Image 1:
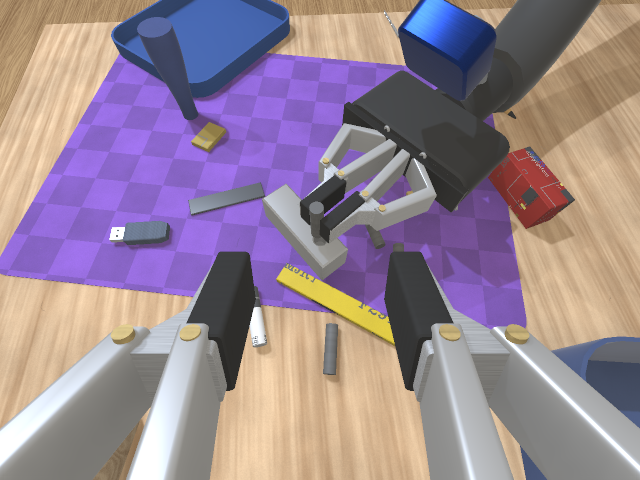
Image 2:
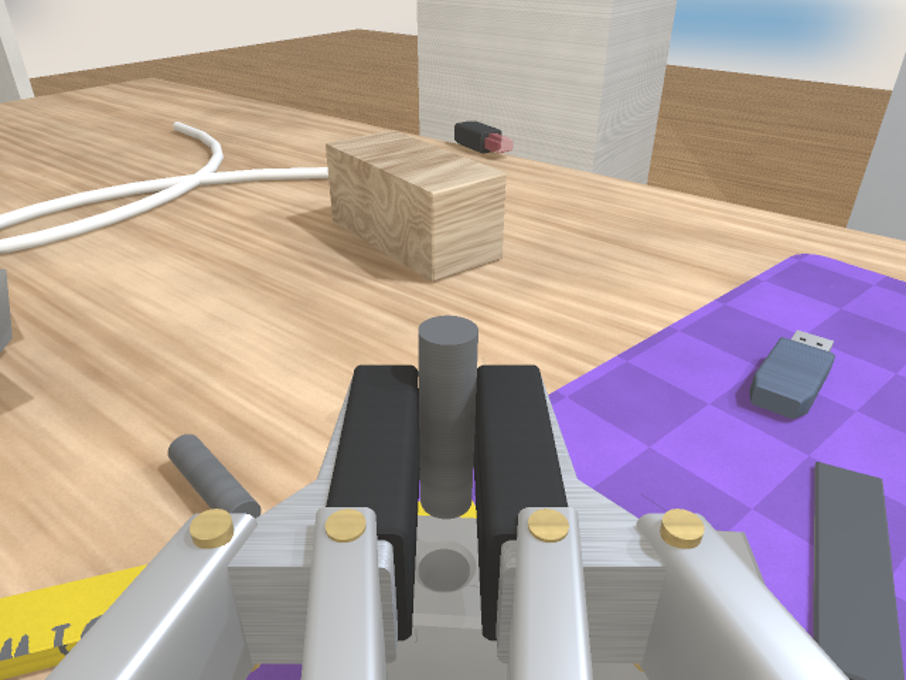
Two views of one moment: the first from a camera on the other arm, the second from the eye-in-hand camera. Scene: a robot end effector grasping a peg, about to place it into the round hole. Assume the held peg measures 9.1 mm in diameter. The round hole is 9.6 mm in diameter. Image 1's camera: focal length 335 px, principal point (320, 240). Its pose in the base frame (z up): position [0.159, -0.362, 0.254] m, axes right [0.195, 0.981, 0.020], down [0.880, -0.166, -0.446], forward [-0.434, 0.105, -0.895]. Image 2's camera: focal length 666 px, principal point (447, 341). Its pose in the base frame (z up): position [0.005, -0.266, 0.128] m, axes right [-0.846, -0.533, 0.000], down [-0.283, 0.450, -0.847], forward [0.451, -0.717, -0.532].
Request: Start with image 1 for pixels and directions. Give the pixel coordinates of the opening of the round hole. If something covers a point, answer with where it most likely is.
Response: (320, 239)
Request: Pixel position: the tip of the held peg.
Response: (317, 232)
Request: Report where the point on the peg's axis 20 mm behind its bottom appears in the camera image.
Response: (316, 219)
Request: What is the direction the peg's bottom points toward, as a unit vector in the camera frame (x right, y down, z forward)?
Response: [0.01, 0.43, 0.90]
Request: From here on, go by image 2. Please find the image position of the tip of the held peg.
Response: (446, 500)
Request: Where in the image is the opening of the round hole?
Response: (444, 565)
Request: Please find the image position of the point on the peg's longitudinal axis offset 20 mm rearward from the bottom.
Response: (447, 407)
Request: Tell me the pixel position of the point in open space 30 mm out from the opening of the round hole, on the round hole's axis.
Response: (443, 439)
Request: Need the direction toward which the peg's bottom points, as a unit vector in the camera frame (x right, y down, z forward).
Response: [-0.01, 0.86, 0.51]
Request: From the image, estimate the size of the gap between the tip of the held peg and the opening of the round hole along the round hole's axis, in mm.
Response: 13.7
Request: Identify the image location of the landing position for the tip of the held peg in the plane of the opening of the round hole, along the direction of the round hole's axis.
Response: (446, 553)
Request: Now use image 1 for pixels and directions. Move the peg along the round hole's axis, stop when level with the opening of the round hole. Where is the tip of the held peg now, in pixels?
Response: (317, 241)
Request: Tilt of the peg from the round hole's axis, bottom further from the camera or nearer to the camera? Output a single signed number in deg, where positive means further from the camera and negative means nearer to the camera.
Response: 1
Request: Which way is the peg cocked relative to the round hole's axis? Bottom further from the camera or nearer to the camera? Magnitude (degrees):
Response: 1° further
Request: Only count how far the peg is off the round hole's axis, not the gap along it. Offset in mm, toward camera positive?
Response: 1.8 mm
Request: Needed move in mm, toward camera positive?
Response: -1.8 mm
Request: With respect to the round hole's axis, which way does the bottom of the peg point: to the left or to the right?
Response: Right
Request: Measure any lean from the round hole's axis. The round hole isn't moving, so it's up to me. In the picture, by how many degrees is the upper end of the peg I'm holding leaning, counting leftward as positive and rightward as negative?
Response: 2°
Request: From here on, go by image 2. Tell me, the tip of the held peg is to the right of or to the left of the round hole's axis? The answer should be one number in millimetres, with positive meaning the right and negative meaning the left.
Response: 0.4
